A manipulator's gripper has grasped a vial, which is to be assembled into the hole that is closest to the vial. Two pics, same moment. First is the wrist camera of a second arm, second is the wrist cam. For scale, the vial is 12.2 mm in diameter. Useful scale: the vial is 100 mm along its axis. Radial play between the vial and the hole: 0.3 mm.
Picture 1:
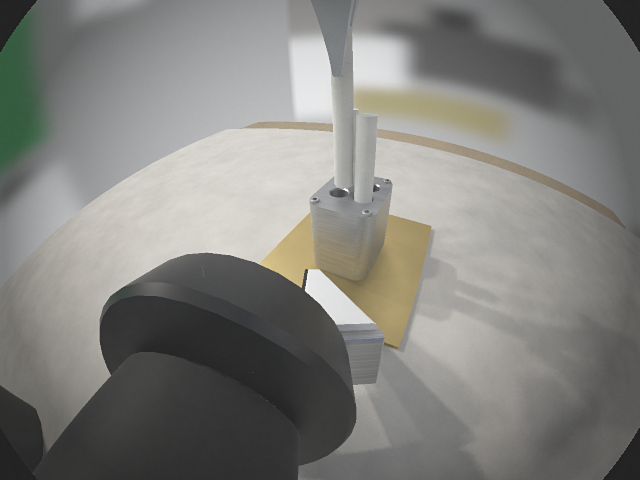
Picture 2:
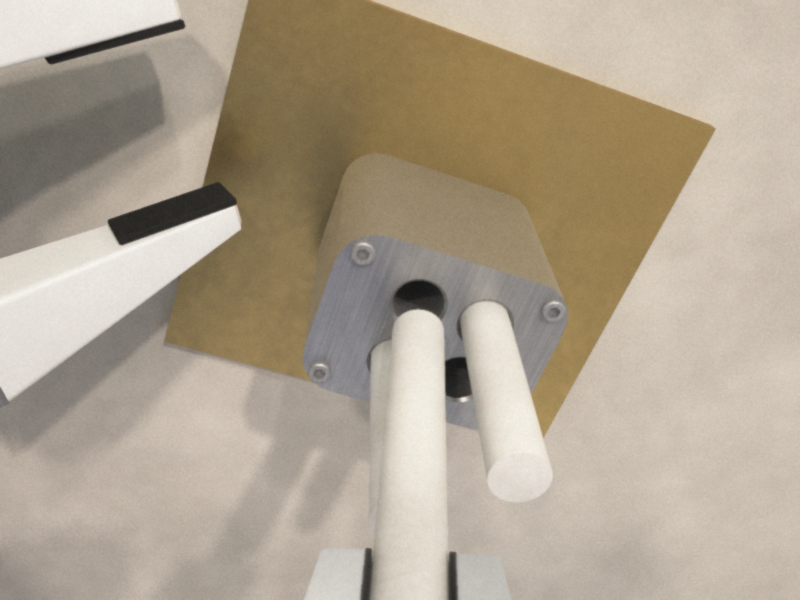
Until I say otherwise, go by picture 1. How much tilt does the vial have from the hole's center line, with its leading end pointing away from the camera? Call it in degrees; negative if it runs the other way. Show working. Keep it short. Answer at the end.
If it were straight, the vial would be seen about 64° from end-on
It's seen about 60° from end-on
Its tail end leans 64 - 60 = 4° toward the camera, so its leading end points away from the camera
Answer: 4
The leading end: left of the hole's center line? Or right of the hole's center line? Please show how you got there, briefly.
Leading end at [343, 184], hole at [339, 192]
Gap along the axis ≈ 6.4 mm
Pushed straight in, it lands at [343, 192]
Its miss has a component of 4.4 px right
Scale that way ≈ 1.46 px/mm
Offset = 4.4 / 1.46 = 3.0 mm
Answer: Right
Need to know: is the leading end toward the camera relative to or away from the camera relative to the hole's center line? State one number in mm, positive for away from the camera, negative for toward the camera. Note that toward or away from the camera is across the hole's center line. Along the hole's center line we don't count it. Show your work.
Picture 1: leading end at [343, 184], hole at [339, 192]
Picture 2: leading end at [418, 329], hole at [418, 305]
Let g be the gap along the axis, d the offset away from picture 1's camera, and s the offset to the right in picture 1
s ≈ 3.0 mm
In picture 1 it looks 5.3 mm out along the axis: 0.88 g + 0.48 d - 0.01 s = 5.3
In picture 2 it looks -0.6 mm across the axis (right is positive): 1.0 d - 0.01 s = -0.6
Solving: g = 6.4 mm, d = -0.6 mm
Answer: -0.6
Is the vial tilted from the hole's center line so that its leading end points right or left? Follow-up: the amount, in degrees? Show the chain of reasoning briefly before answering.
Leading end at [343, 184]
50 mm back along its center line: [342, 110]
If it were straight, that would be at [343, 110]
The difference has a component of 0.4 px left
At about 1.74 px/mm, that's 0.4 / 1.74 = 0.2 mm
Its tail end leans asin(0.2 / 50) = 0° that way
Answer: 0 degrees
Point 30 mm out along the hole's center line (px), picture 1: [338, 151]
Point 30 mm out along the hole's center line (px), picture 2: [425, 376]
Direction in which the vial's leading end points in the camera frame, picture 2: [0.04, -0.49, 0.87]
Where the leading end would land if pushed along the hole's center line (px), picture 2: [417, 315]
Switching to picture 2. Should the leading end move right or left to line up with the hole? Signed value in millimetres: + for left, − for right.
-0.6
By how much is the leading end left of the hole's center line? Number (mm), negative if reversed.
0.6
